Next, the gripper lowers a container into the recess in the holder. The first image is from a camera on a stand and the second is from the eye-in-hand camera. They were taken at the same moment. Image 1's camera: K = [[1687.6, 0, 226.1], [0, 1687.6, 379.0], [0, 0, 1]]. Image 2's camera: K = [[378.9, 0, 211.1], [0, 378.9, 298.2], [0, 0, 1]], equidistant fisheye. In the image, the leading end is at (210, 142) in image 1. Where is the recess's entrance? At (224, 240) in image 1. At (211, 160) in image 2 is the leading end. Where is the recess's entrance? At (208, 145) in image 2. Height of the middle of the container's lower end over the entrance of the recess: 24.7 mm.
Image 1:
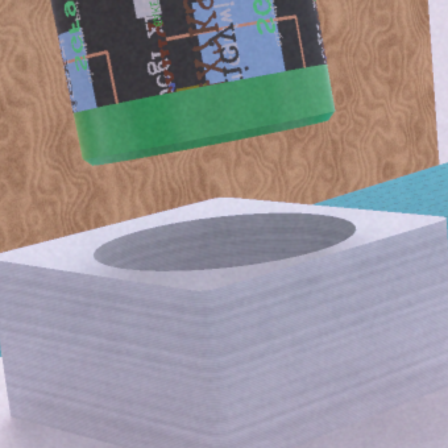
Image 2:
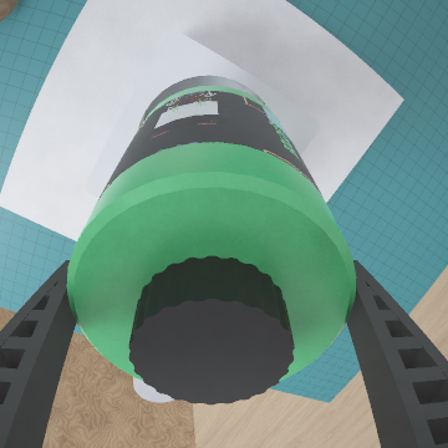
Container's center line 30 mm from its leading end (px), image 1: (187, 22)
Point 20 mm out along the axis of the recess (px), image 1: (216, 161)
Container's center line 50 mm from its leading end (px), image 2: (211, 221)
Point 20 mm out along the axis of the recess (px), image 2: (211, 155)
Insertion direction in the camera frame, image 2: [-0.09, -0.58, 0.81]
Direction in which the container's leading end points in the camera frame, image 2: [0.00, -0.67, 0.74]
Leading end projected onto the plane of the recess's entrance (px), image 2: (206, 147)
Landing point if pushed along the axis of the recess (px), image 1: (220, 239)
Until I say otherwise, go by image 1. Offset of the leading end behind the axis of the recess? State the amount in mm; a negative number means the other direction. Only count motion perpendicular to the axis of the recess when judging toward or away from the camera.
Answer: 0.9
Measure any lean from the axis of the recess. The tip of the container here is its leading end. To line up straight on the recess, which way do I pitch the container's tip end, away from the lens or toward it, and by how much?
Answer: Away from the lens, 6.8°
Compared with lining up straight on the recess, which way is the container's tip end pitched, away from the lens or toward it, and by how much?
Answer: Toward the lens, 6.8°
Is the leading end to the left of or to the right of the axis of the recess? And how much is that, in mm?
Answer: Left, 1.0 mm
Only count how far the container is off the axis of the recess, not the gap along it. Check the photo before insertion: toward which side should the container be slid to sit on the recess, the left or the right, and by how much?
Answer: The right, 1.0 mm
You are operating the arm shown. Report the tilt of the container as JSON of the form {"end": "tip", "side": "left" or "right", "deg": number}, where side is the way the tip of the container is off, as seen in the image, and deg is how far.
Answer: {"end": "tip", "side": "right", "deg": 4.7}
